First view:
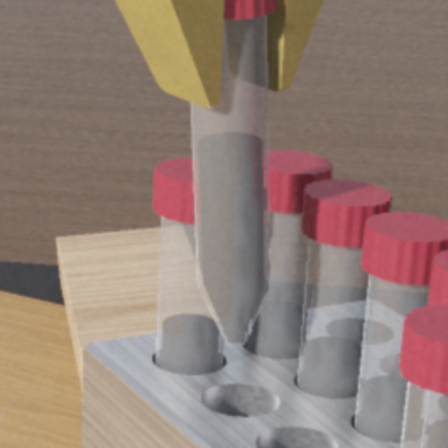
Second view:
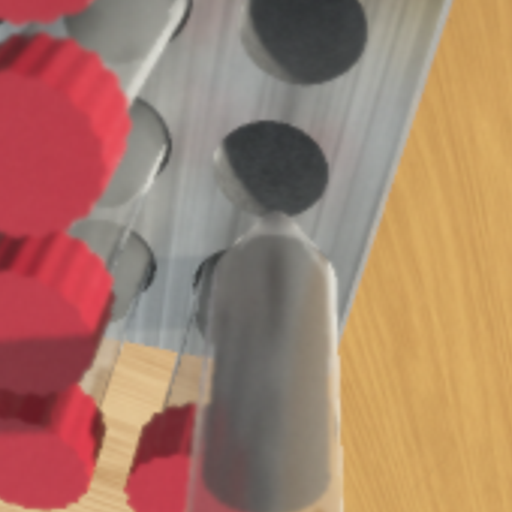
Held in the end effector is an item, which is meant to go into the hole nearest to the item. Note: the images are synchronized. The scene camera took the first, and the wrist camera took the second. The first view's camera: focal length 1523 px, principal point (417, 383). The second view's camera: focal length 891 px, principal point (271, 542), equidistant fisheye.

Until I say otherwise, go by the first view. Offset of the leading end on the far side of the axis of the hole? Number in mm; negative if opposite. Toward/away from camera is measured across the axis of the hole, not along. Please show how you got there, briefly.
The first view: leading end at (235, 343), hole at (240, 400)
The second view: leading end at (276, 222), hole at (270, 171)
Let g be the gap along the axis, d the offset away from the first view's camera, and s the offset to the right in the first view
s ≈ -1.9 mm
In the first view it looks 12.5 mm out along the axis: 0.91 g + 0.42 d = 12.5
In the second view it looks 7.0 mm out along the axis: 0.52 g + 0.75 d - 0.42 s = 7.0
Solving: g = 14.6 mm, d = -1.8 mm
Answer: -1.8
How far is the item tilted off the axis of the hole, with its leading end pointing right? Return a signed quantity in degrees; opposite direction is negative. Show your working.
Leading end at (235, 343)
50 mm back along its center line: (230, 126)
If it were straight, that would be at (248, 123)
The difference has a component of 18.6 px left
At about 4.84 px/mm, that's 18.6 / 4.84 = 3.8 mm
Its rear end leans asin(3.8 / 50) = 4° that way, so its leading end points right
Answer: 4
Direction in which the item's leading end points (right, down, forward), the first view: [-0.03, 0.88, 0.47]
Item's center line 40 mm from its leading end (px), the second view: (267, 430)
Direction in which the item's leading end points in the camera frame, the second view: [0.03, -0.81, 0.58]
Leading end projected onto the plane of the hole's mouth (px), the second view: (288, 171)
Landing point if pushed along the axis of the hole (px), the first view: (232, 403)
